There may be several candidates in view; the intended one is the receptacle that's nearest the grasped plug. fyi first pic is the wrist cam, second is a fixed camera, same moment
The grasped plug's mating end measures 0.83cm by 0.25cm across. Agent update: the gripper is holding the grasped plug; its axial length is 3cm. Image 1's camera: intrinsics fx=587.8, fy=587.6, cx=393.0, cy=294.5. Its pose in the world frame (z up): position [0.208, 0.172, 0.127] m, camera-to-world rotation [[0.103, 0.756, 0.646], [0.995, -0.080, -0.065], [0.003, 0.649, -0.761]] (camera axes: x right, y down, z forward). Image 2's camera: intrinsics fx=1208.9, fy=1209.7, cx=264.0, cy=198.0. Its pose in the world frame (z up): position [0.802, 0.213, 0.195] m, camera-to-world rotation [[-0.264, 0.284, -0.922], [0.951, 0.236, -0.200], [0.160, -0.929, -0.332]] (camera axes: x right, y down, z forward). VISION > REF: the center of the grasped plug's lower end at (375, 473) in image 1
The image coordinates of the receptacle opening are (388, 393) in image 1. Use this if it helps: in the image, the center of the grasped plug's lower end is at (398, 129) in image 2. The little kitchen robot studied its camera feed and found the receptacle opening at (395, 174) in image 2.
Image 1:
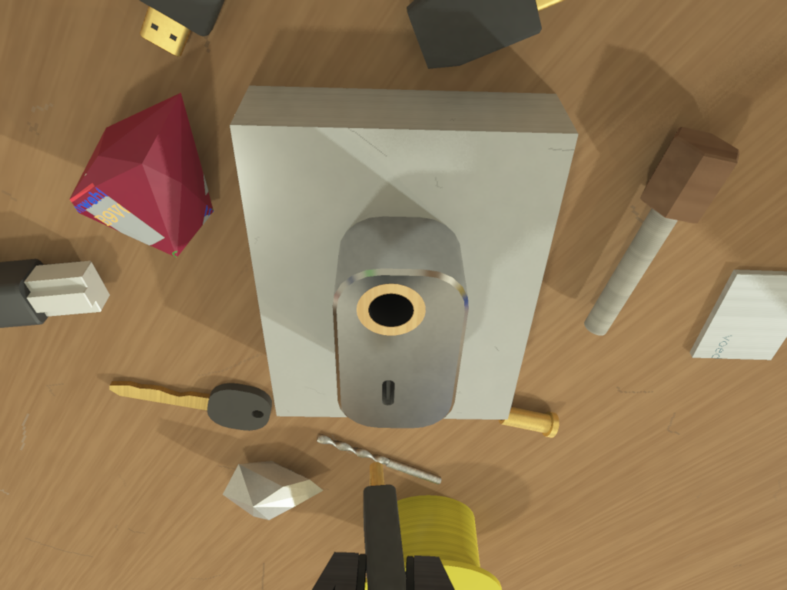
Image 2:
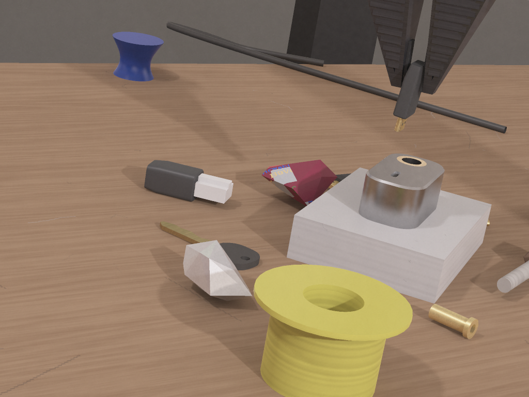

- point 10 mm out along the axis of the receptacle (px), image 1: (388, 430)
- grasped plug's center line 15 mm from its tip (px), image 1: (382, 546)
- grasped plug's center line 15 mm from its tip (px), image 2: (409, 96)
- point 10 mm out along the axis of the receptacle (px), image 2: (400, 152)
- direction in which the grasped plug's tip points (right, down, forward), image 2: [-0.25, 0.90, 0.36]
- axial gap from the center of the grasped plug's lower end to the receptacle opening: 19.6 mm
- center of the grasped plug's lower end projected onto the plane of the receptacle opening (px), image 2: (389, 173)
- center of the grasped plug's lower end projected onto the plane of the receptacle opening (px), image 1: (377, 395)

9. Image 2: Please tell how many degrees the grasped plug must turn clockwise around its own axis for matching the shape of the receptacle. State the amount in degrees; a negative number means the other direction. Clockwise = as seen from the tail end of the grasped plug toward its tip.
0

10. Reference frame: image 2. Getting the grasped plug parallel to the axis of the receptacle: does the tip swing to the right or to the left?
right

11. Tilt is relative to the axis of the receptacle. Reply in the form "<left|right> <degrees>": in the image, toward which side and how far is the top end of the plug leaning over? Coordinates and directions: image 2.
right 5

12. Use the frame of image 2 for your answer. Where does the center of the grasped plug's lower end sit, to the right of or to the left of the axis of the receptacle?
left

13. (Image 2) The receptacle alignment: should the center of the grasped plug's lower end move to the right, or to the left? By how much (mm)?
2.5 mm right
